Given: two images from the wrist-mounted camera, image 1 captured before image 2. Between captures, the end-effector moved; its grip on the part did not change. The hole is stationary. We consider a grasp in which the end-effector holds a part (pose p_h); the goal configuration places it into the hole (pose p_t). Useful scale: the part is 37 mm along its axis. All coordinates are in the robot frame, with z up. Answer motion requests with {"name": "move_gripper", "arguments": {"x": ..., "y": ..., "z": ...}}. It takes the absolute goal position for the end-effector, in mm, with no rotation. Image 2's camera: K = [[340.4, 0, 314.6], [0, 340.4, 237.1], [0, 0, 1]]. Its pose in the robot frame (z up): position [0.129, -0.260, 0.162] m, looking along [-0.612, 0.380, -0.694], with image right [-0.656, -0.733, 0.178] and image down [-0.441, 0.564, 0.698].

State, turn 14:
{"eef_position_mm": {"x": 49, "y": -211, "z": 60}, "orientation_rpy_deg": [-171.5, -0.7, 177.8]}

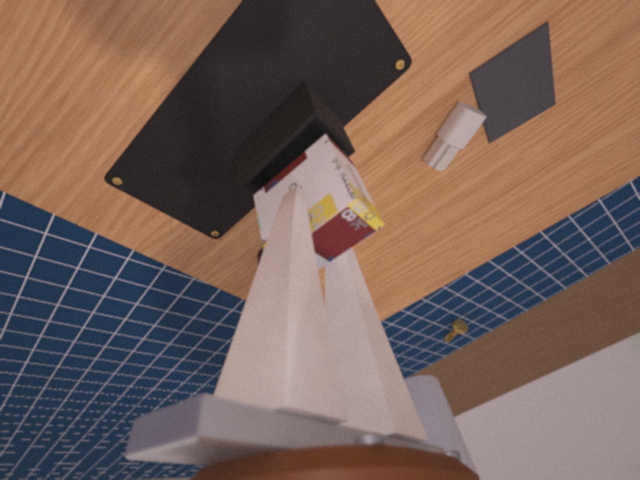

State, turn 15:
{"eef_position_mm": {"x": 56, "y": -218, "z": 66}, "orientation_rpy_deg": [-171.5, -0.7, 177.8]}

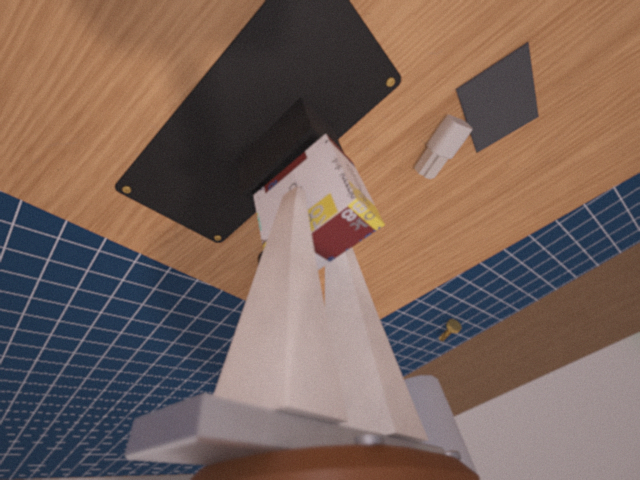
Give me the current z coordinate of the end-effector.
66
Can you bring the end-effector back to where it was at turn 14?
{"name": "move_gripper", "arguments": {"x": 49, "y": -211, "z": 60}}
